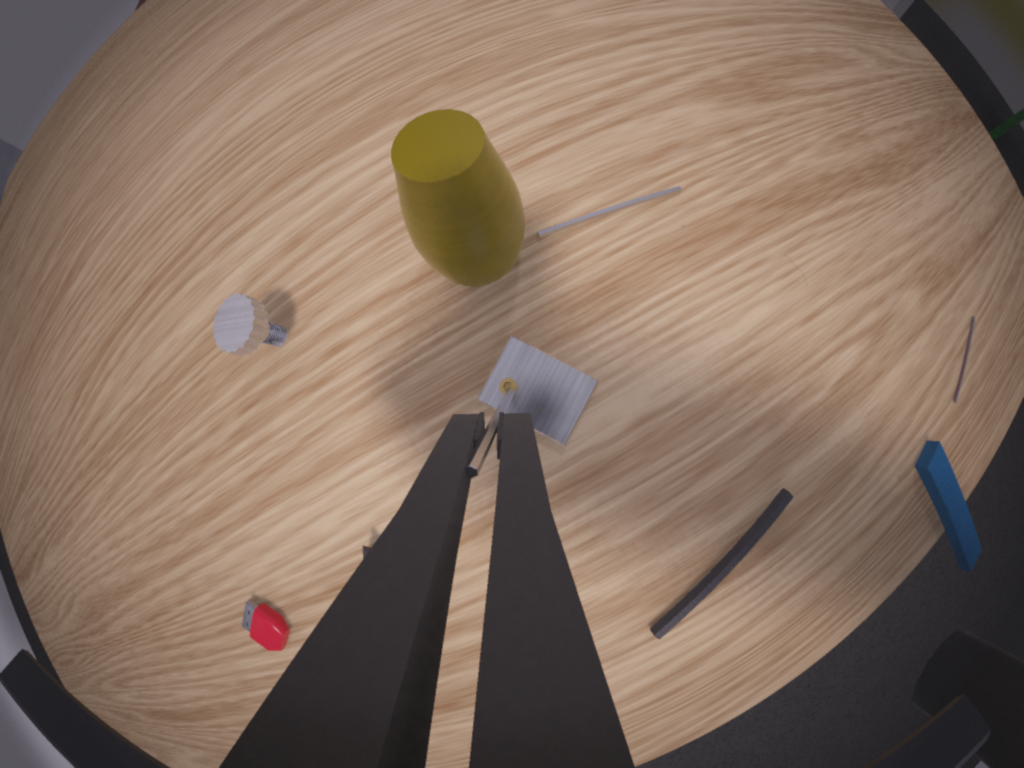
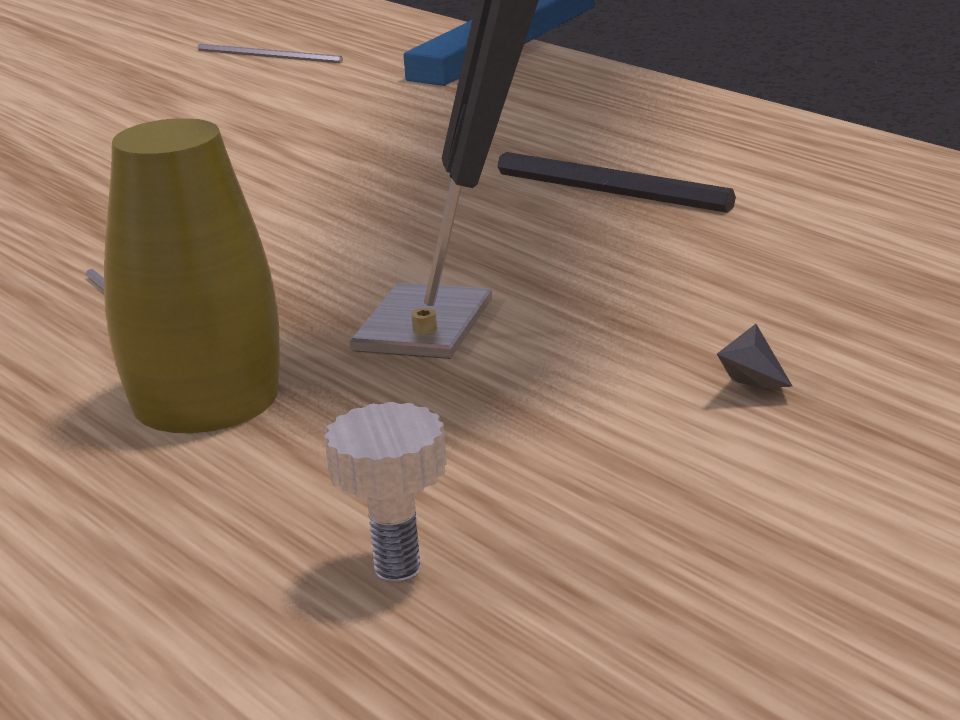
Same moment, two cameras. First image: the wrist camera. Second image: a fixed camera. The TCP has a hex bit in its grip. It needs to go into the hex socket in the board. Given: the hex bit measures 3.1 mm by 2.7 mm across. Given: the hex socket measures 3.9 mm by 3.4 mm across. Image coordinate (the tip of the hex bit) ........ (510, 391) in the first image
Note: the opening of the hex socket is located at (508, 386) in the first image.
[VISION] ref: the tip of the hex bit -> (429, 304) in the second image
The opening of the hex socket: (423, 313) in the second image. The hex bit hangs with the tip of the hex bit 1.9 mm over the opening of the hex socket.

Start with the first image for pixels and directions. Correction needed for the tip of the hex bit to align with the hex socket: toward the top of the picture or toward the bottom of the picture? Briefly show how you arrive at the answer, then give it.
Tip at (510, 391), hex socket at (508, 386)
Gap along the axis ≈ 1.9 mm
Pushed straight in, it lands at (510, 391)
Its miss has a component of 5.0 px toward the bottom of the picture
Scale that way ≈ 2.75 px/mm
Offset = 5.0 / 2.75 = 1.8 mm
So: Up
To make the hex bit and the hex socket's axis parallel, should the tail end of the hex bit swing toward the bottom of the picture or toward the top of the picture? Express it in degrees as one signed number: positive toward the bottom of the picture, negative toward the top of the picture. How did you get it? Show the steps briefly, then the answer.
Tip at (510, 391)
50 mm back along its center line: (487, 438)
If it were straight, that would be at (495, 381)
The difference has a component of 57.3 px toward the bottom of the picture
At about 4.24 px/mm, that's 57.3 / 4.24 = 13.5 mm
Its tail end leans asin(13.5 / 50) = 16° that way, so its tip points toward the top of the picture
So: -16
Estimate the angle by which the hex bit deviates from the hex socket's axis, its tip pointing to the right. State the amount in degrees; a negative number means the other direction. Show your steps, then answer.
Tip at (510, 391)
50 mm back along its center line: (487, 438)
If it were straight, that would be at (495, 381)
The difference has a component of 9.4 px to the left
At about 4.21 px/mm, that's 9.4 / 4.21 = 2.2 mm
Its tail end leans asin(2.2 / 50) = 3° that way, so its tip points to the right
So: 3
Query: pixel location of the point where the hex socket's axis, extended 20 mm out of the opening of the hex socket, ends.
(503, 382)
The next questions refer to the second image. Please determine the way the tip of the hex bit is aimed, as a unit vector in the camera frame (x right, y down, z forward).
[-0.21, 0.88, 0.43]
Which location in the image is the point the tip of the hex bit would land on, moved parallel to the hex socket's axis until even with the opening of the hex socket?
(429, 310)
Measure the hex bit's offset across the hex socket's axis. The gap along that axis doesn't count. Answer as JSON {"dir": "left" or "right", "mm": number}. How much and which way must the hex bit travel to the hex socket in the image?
{"dir": "left", "mm": 1.7}
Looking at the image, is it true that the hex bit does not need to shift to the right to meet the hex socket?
Yes
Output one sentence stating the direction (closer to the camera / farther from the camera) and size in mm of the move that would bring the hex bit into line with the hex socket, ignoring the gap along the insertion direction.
Move it 1.2 mm closer to the camera.
